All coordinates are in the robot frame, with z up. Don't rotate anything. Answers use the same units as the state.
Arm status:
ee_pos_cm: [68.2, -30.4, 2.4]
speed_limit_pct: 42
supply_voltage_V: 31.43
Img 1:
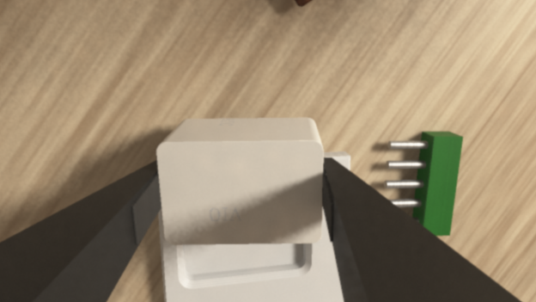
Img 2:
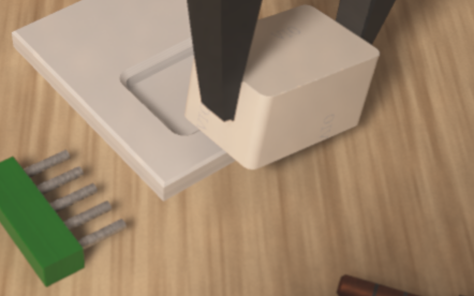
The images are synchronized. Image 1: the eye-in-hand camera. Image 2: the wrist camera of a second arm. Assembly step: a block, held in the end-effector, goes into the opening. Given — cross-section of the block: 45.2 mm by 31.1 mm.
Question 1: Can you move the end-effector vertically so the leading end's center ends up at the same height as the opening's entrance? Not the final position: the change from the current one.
[0.0, 0.0, -0.6]

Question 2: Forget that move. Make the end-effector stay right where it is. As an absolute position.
[68.2, -30.4, 2.4]
